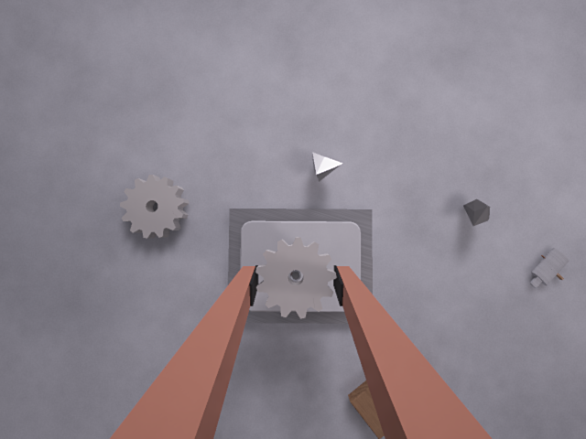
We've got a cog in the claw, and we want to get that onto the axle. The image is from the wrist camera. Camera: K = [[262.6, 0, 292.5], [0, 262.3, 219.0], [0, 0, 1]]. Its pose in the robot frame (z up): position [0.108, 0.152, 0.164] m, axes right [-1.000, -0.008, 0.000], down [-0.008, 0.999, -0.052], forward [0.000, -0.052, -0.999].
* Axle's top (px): [295, 275]
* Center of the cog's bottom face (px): [295, 275]
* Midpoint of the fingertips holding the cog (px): [295, 274]
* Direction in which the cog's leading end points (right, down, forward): [0.01, 0.05, 1.00]
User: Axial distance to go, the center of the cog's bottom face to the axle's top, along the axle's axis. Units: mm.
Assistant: Hard to tell from nearly end-on: roughly 1 to 17 mm. A side view would settle it.
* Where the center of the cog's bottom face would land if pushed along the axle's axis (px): [295, 274]
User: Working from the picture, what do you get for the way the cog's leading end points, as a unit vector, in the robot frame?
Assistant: [-0.01, 0.00, -1.00]
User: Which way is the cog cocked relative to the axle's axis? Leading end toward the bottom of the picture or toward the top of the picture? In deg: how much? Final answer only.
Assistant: 0°
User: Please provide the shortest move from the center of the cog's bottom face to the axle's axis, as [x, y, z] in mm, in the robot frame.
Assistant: [0.0, 0.9, 0.0]
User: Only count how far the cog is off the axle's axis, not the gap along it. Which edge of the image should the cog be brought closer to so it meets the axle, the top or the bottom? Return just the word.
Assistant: bottom
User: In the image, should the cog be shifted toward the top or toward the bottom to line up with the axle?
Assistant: Toward the bottom
